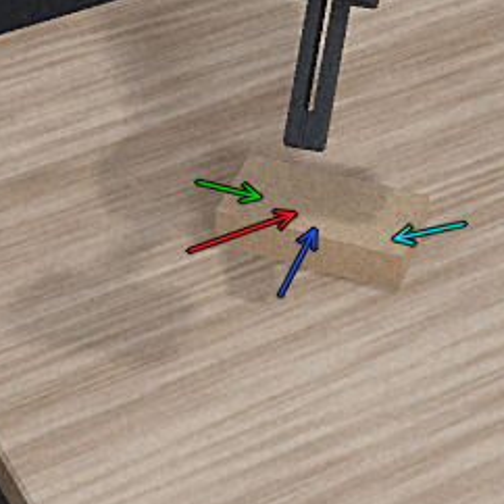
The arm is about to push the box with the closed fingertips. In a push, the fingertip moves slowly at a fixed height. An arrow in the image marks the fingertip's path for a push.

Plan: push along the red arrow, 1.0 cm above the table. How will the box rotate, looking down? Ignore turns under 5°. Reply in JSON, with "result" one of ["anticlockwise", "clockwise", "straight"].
{"result": "clockwise"}
